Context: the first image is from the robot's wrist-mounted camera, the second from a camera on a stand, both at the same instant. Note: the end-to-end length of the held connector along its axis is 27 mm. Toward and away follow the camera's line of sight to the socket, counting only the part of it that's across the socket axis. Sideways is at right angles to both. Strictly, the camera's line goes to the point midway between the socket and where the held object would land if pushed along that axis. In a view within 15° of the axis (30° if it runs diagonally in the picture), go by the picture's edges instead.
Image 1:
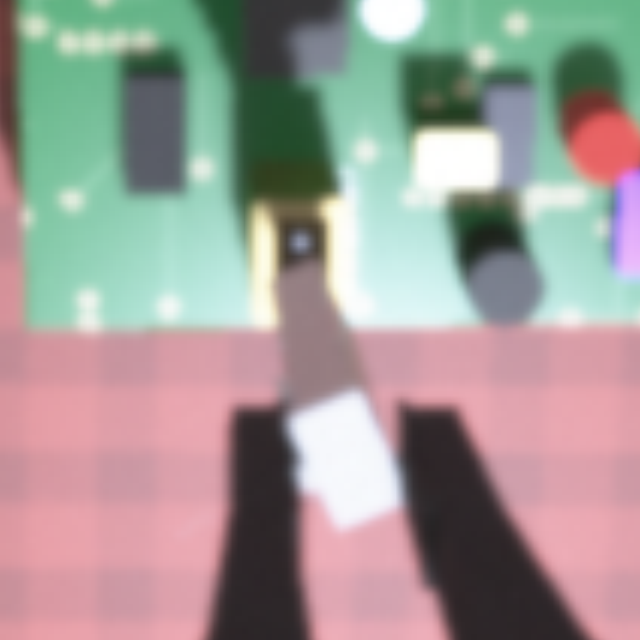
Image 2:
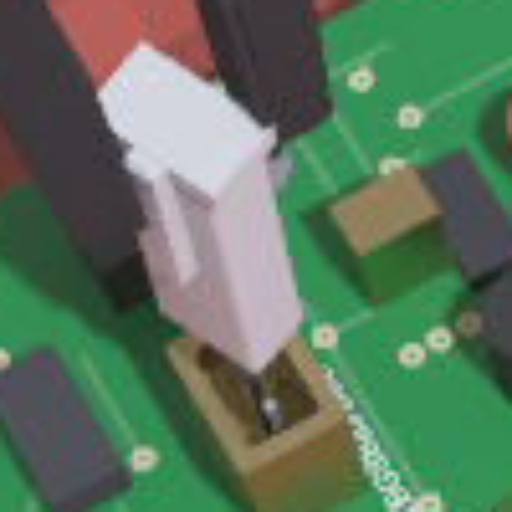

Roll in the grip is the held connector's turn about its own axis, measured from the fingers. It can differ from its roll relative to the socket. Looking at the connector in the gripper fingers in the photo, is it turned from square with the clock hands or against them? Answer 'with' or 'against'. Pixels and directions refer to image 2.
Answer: against
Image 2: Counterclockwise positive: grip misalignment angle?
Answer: +23.8°
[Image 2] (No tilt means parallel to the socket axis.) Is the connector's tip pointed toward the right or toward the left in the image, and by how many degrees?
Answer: Toward the left, 2.0°
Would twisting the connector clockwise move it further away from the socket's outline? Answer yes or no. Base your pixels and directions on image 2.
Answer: No
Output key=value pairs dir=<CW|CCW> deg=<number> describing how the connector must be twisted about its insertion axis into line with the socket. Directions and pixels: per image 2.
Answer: dir=CW deg=23.9
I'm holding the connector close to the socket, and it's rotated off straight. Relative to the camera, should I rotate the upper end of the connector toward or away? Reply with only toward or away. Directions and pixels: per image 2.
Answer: away
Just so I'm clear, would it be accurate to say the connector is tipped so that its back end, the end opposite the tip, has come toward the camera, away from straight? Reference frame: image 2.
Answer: Yes
